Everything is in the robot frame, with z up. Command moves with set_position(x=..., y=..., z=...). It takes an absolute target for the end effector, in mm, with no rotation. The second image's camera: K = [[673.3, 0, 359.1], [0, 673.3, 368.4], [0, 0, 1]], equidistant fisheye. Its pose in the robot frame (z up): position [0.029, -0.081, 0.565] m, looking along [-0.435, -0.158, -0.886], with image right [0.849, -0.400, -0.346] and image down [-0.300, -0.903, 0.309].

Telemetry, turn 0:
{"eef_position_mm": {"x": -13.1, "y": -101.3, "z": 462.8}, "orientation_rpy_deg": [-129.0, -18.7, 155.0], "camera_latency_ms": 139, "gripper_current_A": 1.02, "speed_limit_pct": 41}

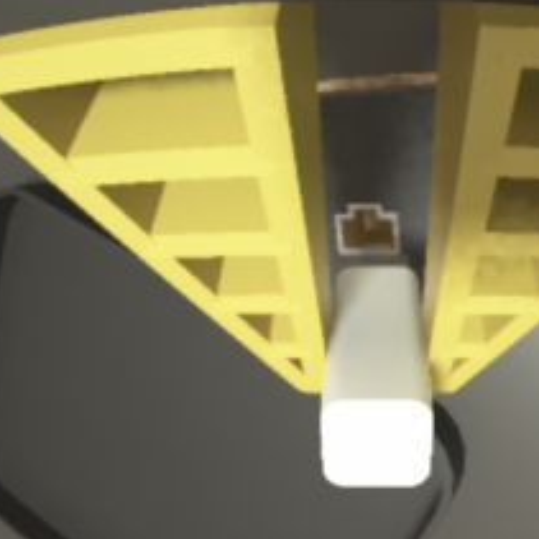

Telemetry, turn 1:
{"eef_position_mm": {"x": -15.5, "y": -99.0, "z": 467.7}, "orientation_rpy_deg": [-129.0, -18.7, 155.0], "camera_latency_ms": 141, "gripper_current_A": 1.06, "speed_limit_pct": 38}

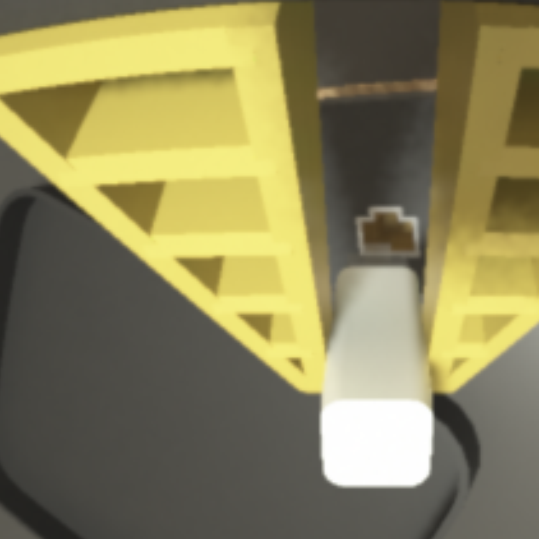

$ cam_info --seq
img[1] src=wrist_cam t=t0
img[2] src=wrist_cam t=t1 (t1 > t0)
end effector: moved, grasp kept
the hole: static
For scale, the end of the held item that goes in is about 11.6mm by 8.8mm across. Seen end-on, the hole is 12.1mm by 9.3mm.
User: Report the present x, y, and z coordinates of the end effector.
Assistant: {"x": -15.5, "y": -99.0, "z": 467.7}
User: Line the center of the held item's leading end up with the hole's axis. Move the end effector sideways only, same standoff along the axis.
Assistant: set_position(x=-18.2, y=-96.7, z=467.9)
